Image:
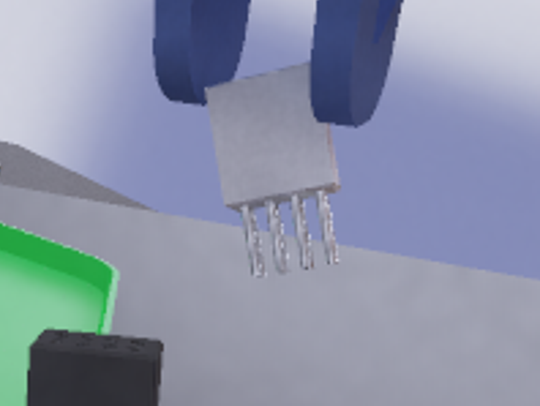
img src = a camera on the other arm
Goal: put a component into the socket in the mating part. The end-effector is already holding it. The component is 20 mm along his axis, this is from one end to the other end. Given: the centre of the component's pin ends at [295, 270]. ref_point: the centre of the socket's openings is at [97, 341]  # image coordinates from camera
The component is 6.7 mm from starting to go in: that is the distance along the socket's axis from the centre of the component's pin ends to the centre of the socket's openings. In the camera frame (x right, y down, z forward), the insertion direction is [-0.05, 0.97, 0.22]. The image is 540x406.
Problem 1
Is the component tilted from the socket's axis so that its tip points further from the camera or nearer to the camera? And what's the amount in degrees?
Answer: 14.4 degrees nearer
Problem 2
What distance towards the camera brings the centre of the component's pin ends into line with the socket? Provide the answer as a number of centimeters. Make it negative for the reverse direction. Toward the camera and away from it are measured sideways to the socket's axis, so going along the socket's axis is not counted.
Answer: +1.08
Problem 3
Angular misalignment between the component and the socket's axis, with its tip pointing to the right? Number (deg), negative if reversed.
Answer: +14.3
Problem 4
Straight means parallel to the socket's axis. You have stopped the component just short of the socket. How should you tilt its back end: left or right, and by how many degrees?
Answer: Right, 14.3°
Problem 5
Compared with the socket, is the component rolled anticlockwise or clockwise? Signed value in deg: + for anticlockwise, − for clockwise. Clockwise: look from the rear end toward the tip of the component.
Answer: -8.9
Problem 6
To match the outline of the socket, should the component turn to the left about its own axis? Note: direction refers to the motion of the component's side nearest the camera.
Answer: no
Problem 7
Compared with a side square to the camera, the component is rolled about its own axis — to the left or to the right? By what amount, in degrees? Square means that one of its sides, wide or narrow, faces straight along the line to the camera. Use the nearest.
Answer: 7.6 degrees left
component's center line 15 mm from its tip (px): [271, 128]
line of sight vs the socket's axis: 75.8 degrees
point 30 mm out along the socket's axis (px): [119, 23]
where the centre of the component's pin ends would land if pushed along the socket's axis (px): [288, 333]
